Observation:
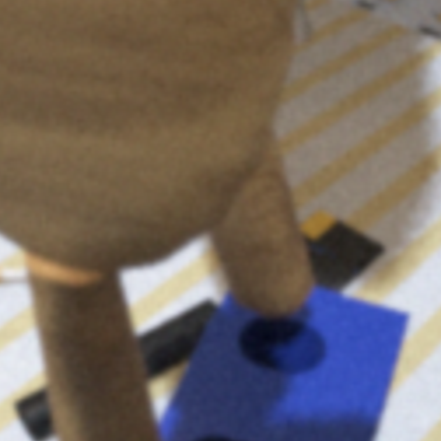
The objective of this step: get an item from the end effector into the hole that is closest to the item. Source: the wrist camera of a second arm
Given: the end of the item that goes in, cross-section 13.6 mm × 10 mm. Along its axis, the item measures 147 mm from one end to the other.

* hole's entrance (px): (281, 344)
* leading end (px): (277, 302)
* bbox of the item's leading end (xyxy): [253, 288, 302, 317]
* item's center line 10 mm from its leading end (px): (263, 259)
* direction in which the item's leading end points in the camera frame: [0.28, 0.63, 0.73]
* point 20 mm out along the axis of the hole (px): (288, 262)
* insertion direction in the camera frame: [0.03, 0.65, 0.76]
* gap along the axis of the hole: 12.1 mm
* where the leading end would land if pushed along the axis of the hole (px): (274, 349)
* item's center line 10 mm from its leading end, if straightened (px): (280, 258)

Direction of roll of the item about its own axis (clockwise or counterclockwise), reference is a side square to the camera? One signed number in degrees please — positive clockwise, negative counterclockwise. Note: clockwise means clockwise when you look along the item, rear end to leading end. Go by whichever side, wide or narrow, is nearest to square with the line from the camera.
30

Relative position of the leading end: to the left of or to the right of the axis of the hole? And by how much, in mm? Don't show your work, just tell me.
left, 1.3 mm

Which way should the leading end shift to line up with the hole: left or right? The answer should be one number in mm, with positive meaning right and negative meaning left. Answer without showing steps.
1.3

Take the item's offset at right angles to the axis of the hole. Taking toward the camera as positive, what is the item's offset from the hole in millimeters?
1.4 mm

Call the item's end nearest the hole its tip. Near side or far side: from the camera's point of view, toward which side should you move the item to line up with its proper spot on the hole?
Far side

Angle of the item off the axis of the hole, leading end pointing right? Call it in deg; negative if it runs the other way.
14
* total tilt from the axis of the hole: 14°
